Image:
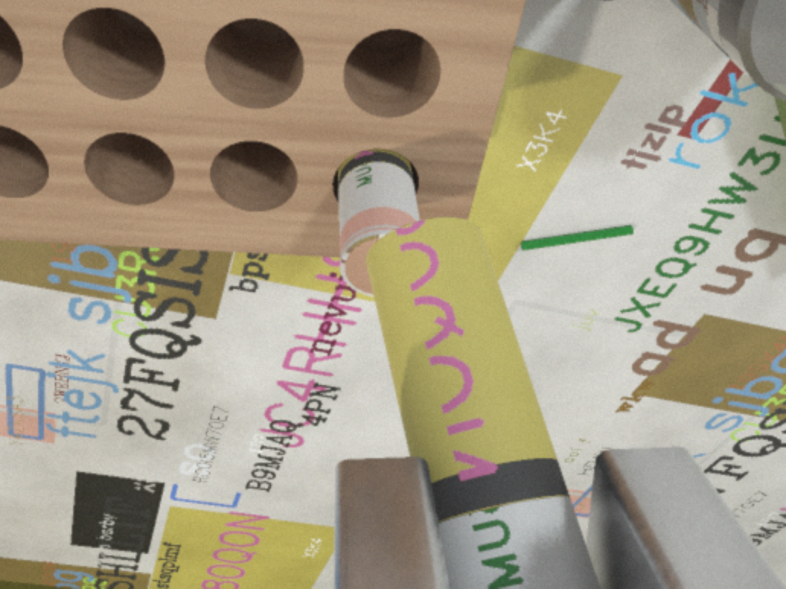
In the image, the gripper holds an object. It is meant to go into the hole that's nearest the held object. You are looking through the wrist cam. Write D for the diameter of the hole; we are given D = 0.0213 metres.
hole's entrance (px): [391, 75]
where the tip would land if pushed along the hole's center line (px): [394, 77]
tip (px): [423, 247]
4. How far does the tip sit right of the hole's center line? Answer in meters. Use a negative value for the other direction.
0.0006
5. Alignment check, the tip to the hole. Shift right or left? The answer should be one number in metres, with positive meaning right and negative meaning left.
-0.0006
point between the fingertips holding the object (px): [505, 507]
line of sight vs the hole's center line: 28°
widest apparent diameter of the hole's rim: 98 px
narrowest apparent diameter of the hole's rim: 87 px
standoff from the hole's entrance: 0.0558 m
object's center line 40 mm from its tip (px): [500, 524]
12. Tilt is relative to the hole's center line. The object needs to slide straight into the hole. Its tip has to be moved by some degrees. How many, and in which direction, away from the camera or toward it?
21 degrees, away from the camera.
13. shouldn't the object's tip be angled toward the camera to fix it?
no
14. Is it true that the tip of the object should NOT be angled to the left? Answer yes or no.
yes
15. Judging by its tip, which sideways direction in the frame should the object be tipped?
Right
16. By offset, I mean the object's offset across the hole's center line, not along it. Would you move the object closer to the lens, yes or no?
Yes
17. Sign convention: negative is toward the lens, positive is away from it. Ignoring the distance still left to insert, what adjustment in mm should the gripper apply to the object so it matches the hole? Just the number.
-0.7
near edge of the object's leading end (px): [421, 218]
